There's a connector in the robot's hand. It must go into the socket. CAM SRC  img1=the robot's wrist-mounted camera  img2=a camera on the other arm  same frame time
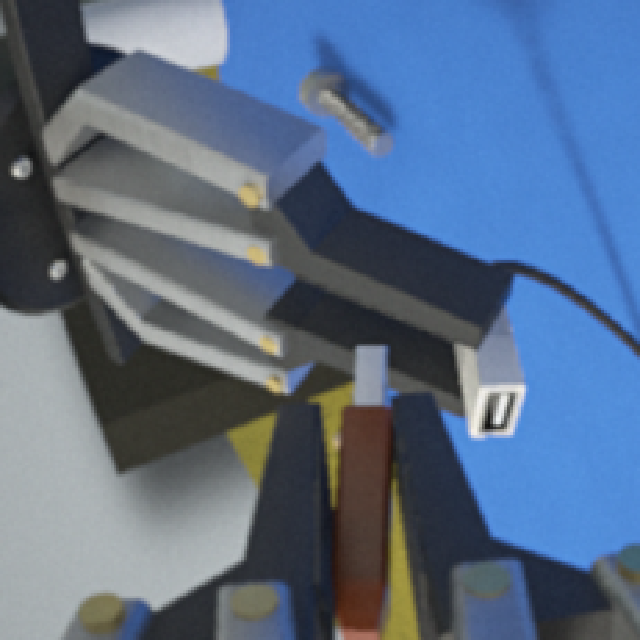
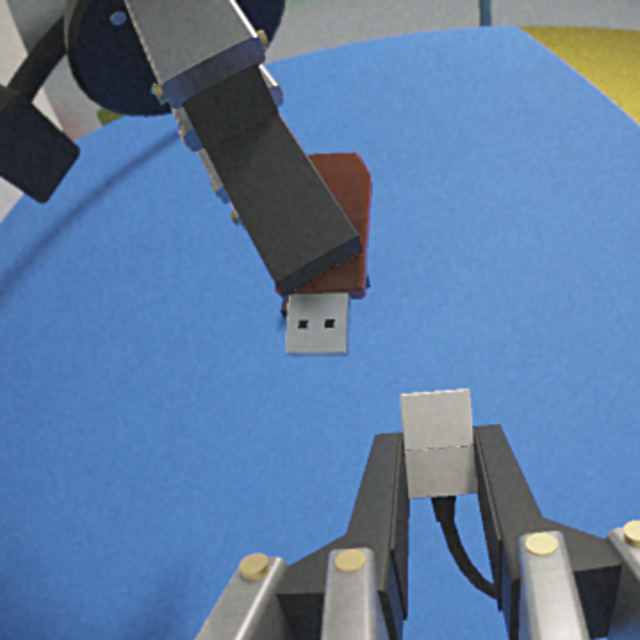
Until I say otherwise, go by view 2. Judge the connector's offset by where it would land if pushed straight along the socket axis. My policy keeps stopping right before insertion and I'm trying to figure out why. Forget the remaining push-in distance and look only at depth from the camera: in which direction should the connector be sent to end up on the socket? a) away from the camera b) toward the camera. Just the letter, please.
a
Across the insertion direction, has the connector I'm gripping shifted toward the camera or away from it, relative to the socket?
It has shifted toward the camera.
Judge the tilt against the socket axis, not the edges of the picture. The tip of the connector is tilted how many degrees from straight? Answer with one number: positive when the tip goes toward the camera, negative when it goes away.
-6.8°
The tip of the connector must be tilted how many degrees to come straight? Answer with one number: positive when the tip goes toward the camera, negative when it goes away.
+6.8°
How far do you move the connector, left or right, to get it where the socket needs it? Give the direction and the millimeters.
24.8 mm right
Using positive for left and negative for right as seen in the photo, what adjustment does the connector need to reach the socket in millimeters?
-24.8 mm
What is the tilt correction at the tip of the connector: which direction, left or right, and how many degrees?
Right, 4.2°
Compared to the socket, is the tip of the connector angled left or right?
Left.
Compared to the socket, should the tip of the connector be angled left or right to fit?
Right.
